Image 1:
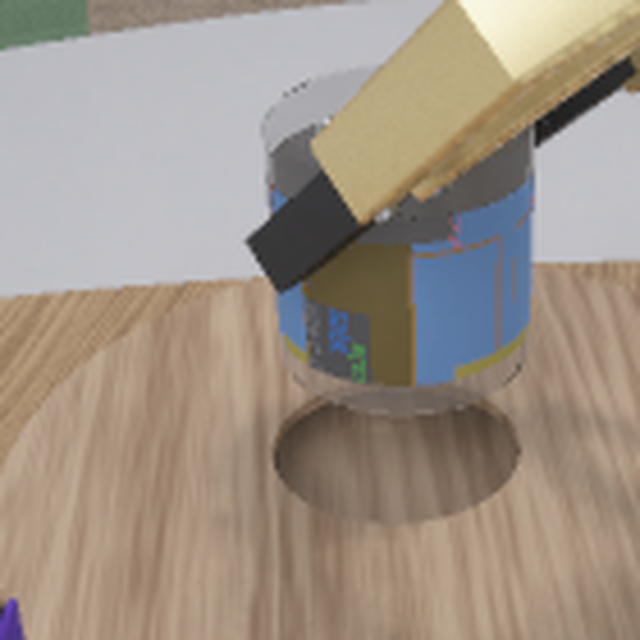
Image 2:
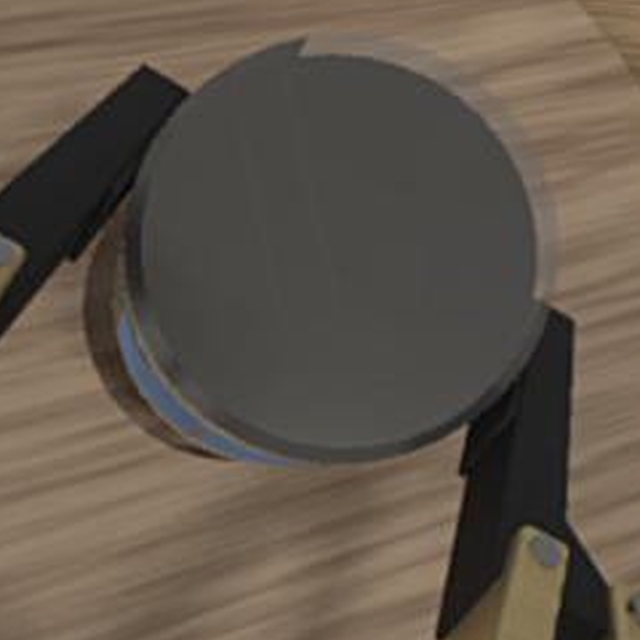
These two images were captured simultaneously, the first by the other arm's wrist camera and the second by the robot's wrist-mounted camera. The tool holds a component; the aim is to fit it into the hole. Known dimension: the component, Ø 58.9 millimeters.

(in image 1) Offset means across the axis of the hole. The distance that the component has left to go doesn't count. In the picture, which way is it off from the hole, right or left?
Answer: right
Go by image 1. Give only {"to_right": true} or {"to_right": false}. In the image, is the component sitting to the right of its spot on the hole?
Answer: {"to_right": true}
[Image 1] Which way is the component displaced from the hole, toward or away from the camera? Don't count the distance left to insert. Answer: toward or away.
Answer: away
